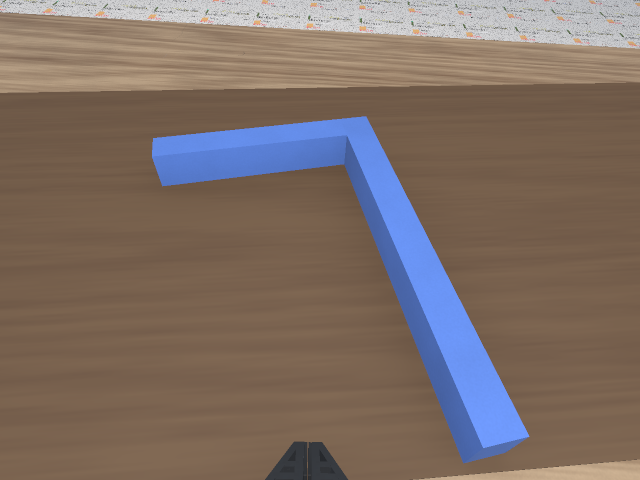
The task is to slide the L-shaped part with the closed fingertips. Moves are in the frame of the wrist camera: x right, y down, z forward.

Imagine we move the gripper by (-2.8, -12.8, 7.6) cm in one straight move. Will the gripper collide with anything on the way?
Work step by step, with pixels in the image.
Path of the gripper's tip: (307, 453) to (255, 113)
Height above the table: 0.6 cm to 3.0 cm
Nothing is in the way.
Answer: No

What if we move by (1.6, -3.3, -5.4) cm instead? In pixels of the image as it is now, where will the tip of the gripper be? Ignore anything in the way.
(387, 426)

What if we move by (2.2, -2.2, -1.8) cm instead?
(389, 407)
